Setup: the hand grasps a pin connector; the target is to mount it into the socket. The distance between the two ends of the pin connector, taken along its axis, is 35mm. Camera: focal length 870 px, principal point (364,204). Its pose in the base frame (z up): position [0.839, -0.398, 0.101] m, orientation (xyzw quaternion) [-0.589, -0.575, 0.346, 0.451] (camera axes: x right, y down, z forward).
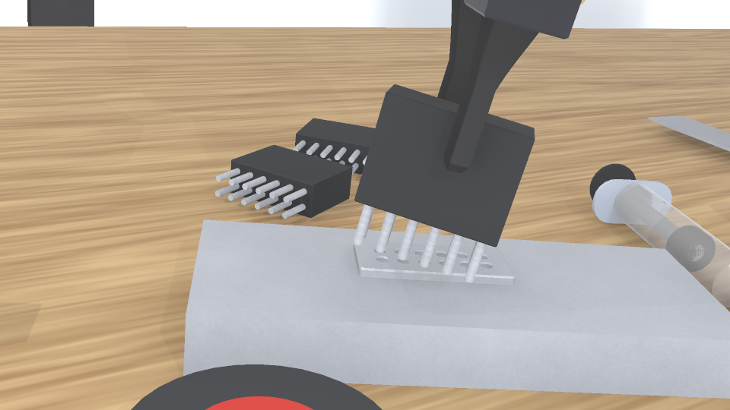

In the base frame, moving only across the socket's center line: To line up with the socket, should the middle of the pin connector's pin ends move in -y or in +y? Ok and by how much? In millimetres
+y, 8.2 mm

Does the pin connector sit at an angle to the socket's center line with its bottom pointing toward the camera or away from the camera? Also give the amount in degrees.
toward, 3°

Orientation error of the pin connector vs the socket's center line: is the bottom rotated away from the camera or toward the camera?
toward

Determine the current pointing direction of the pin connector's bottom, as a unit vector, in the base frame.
[0.01, -0.17, -0.99]

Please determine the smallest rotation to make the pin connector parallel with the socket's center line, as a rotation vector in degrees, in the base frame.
[10, 1, 0]

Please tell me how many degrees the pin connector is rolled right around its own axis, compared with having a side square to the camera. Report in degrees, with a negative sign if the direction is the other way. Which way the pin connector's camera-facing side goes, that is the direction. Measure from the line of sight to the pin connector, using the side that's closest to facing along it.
-1

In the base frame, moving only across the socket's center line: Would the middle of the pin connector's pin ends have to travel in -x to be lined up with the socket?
yes

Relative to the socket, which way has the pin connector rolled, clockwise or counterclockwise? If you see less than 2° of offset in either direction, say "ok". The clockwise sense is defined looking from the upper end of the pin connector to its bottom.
clockwise

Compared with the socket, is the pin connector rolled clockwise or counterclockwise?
clockwise

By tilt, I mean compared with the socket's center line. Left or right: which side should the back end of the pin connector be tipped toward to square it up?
Left

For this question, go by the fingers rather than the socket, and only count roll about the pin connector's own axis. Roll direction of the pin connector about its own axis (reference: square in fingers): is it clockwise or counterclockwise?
clockwise

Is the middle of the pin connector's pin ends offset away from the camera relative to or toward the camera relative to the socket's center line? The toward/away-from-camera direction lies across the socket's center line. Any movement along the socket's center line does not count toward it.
toward

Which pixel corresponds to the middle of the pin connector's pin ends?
(414,258)

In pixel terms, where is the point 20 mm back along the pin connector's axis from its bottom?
(441,174)

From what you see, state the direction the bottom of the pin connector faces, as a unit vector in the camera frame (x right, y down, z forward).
[-0.27, 0.91, 0.31]

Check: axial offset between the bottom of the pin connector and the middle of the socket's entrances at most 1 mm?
no

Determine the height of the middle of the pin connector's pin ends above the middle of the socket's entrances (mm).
7.0 mm

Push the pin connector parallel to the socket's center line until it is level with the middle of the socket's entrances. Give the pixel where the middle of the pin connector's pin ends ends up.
(410,286)

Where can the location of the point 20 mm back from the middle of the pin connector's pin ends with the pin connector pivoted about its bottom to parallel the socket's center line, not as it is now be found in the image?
(426,172)

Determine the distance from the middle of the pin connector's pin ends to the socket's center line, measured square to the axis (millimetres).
18.3 mm
